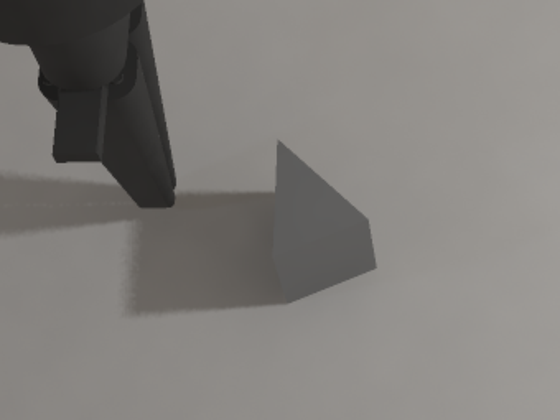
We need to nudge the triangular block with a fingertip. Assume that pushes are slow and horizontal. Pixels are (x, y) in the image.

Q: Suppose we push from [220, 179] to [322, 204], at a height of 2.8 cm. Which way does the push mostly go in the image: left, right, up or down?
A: right

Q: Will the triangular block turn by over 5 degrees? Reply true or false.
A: true
